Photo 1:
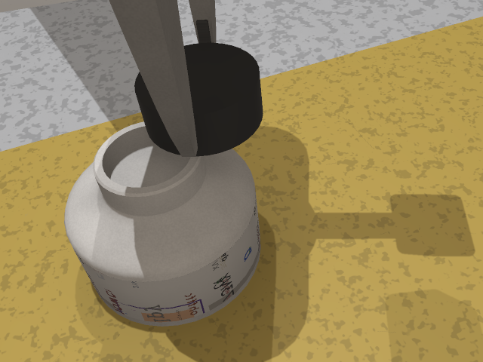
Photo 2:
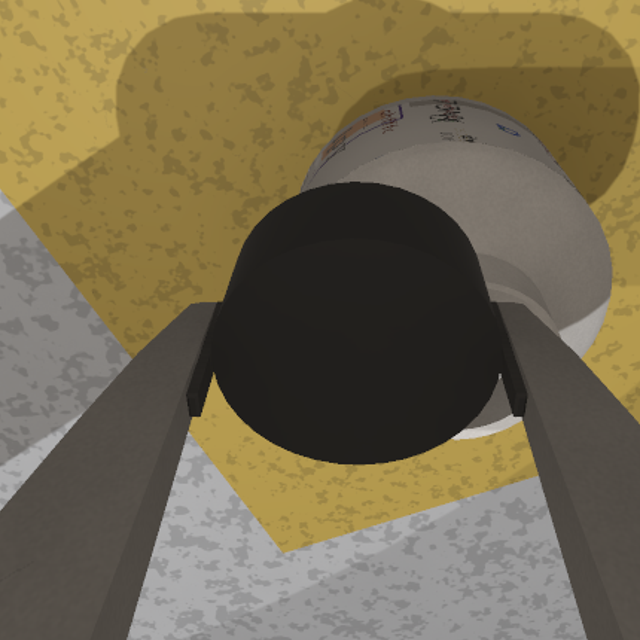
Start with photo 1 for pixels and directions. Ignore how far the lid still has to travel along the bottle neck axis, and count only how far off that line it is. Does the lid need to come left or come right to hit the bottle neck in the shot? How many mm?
Left, 27.6 mm
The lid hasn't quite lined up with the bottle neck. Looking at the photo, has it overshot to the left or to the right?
It has overshot to the right.
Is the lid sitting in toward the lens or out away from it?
out
